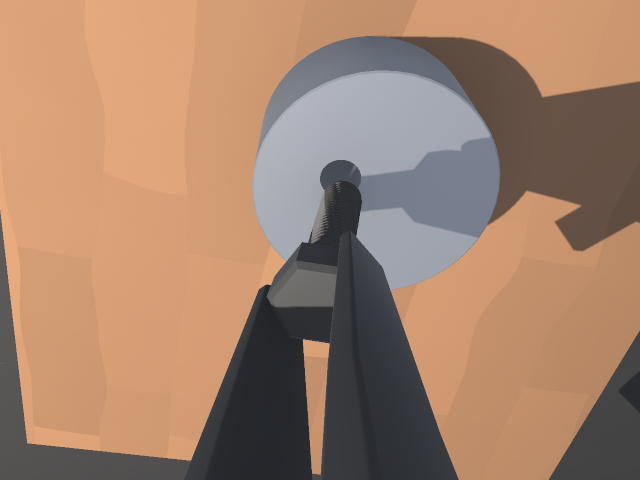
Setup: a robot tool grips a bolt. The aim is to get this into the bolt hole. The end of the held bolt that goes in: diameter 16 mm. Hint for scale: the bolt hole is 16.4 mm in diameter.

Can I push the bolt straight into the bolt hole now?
No. Swing the bolt's tail end 7 degrees to the right and 8 degrees away from the viewer, pivoting on its tip. Move the bolt 8 mm toward the viewer. Then guide it straight in.
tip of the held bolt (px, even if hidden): [342, 198]
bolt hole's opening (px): [340, 178]
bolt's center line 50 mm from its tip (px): [329, 253]
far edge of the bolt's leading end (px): [343, 215]
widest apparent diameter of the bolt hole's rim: 41 px
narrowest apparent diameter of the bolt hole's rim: 37 px
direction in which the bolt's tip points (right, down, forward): [0.12, -0.42, 0.90]
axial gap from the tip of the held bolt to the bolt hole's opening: 2 mm
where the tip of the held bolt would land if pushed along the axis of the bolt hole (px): [342, 195]
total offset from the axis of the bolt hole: 8 mm
